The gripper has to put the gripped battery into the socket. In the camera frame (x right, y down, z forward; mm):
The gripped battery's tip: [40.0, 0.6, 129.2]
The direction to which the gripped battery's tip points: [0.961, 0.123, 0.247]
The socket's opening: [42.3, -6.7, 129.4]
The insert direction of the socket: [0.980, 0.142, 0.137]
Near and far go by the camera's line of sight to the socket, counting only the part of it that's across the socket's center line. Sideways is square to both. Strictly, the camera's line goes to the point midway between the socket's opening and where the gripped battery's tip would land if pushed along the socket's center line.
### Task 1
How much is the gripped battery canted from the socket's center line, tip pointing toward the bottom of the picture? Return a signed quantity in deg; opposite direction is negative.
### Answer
0

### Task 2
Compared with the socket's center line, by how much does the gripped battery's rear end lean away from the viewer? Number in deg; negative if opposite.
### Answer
-6

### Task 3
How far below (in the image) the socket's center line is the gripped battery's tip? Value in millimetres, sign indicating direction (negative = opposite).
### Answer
+8
